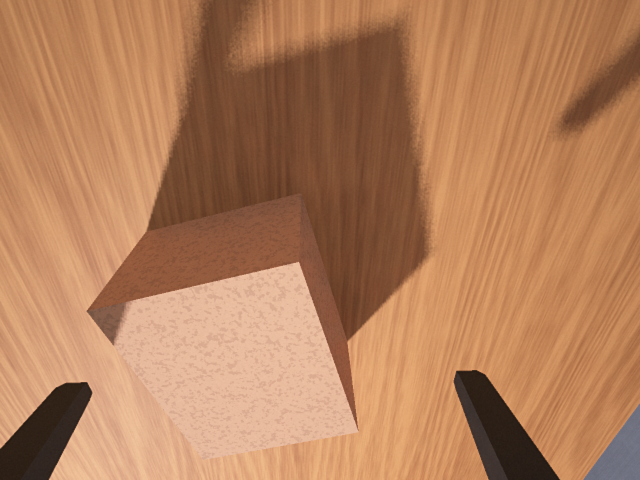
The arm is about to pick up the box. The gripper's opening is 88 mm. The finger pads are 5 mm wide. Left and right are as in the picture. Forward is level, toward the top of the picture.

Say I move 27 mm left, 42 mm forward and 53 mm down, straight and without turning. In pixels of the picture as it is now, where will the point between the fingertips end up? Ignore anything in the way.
(189, 146)

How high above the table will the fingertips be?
-12 mm

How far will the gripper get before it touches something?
About 58 mm

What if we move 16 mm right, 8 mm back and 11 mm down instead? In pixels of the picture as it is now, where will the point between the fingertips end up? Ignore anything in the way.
(335, 364)
